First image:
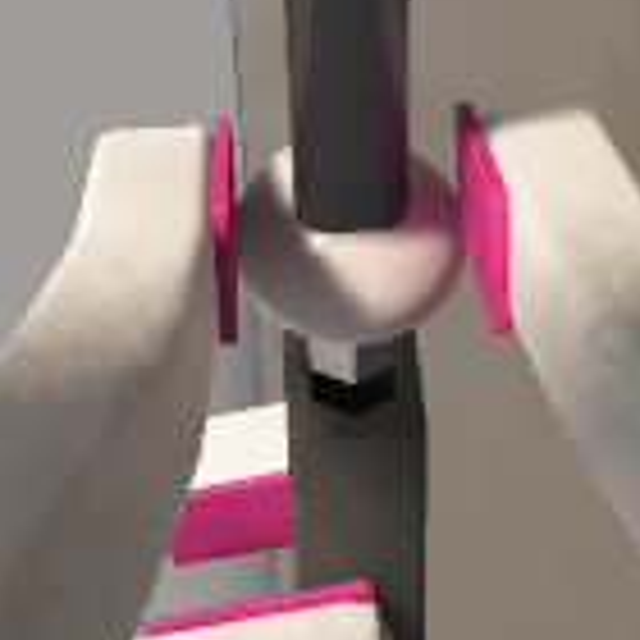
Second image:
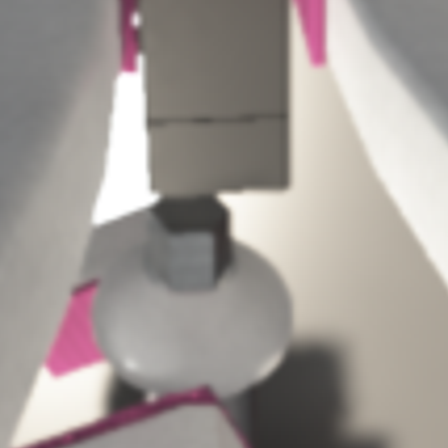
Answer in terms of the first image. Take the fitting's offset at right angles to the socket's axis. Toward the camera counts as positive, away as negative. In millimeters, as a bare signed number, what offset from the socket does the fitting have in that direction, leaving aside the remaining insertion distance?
2
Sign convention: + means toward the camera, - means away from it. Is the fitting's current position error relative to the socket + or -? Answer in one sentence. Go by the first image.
The error is +.
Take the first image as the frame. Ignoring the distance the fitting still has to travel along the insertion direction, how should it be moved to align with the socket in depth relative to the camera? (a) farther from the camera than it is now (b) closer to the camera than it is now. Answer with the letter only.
a
